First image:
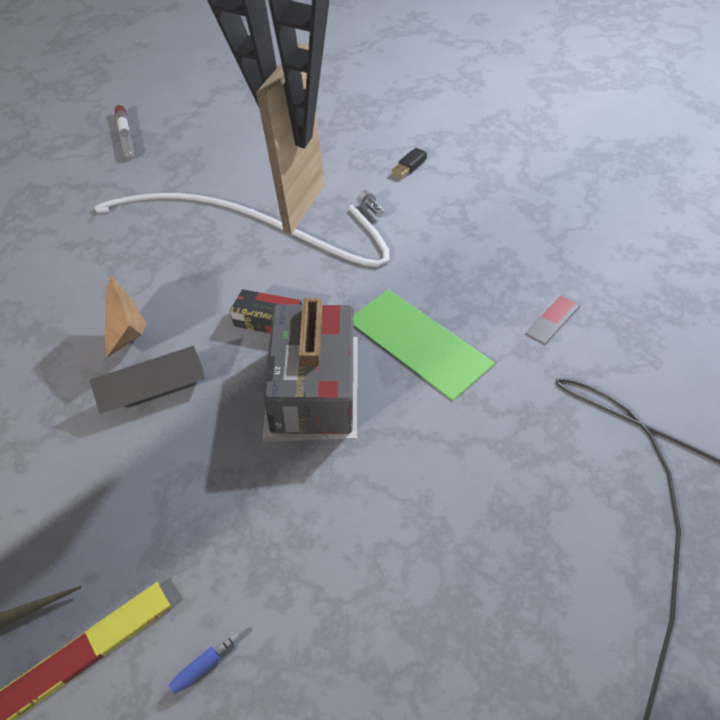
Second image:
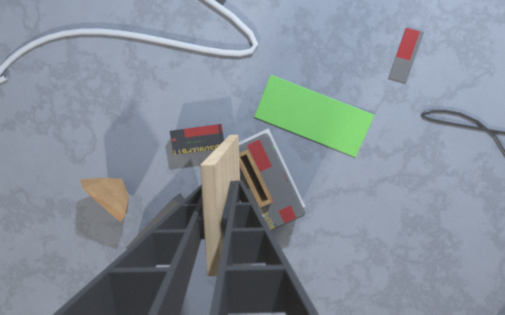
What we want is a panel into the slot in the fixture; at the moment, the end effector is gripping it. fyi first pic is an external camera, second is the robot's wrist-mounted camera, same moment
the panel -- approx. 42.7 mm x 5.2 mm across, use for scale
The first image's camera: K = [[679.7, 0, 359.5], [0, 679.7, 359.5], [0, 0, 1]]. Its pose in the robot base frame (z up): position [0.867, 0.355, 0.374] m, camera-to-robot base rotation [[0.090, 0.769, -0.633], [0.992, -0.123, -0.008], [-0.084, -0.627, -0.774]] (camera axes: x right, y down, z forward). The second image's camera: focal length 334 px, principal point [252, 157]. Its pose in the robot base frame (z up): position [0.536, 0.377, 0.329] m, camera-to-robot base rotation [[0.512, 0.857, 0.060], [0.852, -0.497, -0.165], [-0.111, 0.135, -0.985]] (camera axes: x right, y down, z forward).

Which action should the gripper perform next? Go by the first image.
Swing the panel's back end 4° right and 4° away from the camera, pivoting on its tip. Turn it 24° counterclockwise, as seen from its back end. Move the panel 0.12 cm left and 2.10 cm towards the camera. Then slide it straight in.
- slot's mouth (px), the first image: [310, 325]
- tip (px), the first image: [304, 208]
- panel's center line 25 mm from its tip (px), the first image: [299, 174]
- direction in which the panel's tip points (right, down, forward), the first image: [0.05, 0.57, 0.82]
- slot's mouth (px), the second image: [254, 179]
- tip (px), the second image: [235, 169]
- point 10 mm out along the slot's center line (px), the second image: [253, 180]
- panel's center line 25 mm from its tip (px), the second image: [230, 179]
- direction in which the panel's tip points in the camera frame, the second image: [0.05, -0.18, 0.98]
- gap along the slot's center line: 7.71 cm
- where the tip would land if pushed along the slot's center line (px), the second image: [242, 157]
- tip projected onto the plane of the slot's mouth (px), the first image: [310, 302]

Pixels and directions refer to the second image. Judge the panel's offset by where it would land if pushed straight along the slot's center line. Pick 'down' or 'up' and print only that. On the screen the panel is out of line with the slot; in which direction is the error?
up

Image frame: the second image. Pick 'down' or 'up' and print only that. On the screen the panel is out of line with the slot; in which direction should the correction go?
down
